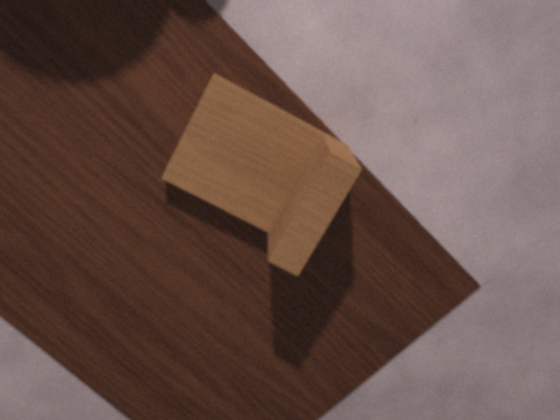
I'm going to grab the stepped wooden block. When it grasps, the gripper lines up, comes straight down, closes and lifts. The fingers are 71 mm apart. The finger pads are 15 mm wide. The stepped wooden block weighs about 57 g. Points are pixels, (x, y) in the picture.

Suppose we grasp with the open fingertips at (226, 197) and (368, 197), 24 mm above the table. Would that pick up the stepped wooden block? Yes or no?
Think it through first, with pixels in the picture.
Way in: clear.
The fingers overlap it by 28 mm from their tips.
Width at the pads: 25 mm
Once gripped, the pads press on it head-on.
Weight: about 57 g
Center of mass: (277, 177), 19 mm horizontally from the middle of where it's gripped
The pads can hold that.
Answer: Yes
